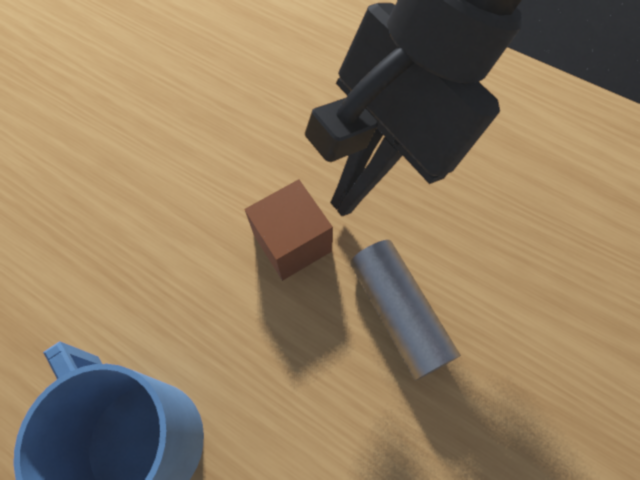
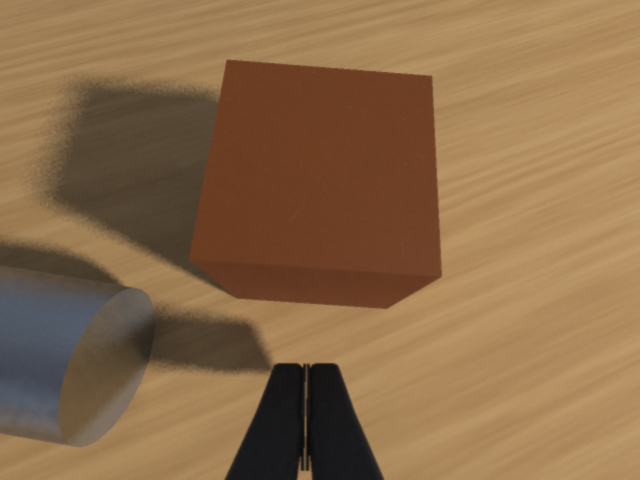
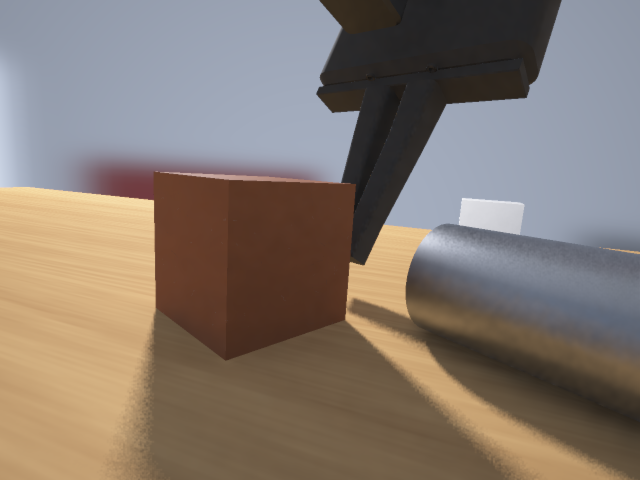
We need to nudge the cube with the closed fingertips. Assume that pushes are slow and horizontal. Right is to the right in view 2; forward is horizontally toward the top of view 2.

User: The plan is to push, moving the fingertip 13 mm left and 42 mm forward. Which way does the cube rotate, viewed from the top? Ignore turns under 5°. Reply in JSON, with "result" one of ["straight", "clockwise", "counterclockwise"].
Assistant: {"result": "clockwise"}

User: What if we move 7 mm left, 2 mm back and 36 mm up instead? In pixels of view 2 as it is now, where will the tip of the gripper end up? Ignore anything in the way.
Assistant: [265, 417]
